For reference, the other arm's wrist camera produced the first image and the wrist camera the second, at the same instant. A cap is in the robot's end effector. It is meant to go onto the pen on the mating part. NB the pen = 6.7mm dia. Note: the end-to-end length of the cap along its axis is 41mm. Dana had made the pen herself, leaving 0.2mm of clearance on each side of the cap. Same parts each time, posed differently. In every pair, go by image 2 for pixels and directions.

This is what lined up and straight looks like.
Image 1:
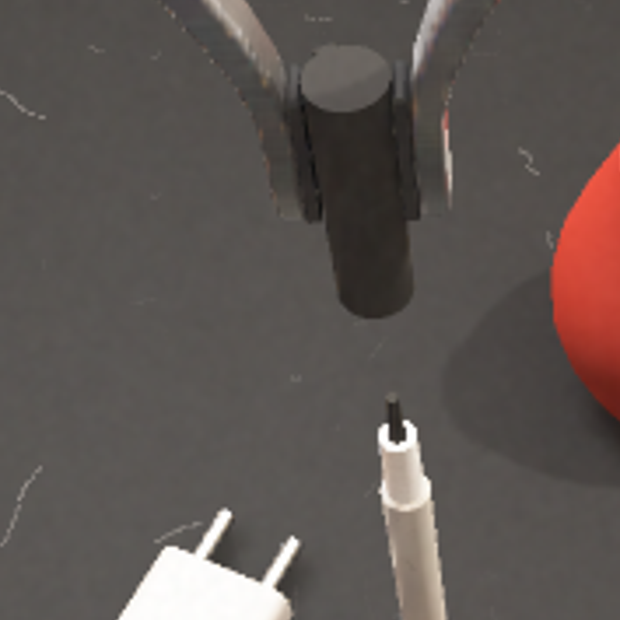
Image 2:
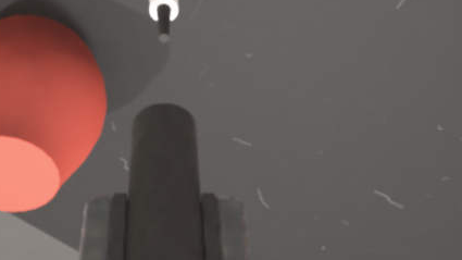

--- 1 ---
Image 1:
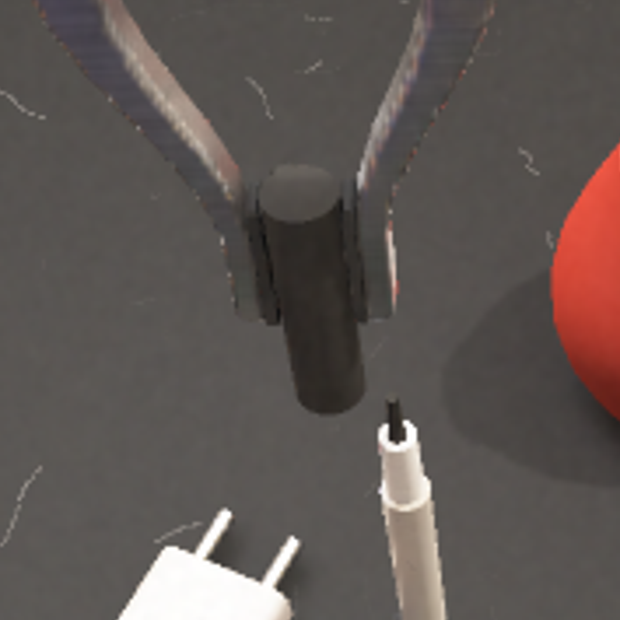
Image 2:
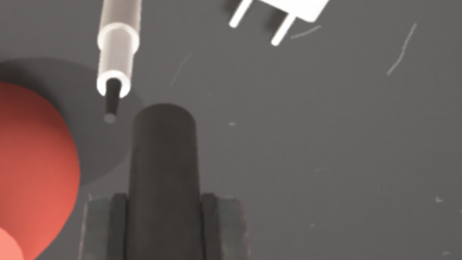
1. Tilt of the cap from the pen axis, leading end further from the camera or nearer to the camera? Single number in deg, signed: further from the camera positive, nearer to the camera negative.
-5.2

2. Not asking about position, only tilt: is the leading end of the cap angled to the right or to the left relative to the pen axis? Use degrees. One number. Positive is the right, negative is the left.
-0.2
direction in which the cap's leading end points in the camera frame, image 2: [0.01, -0.66, 0.75]
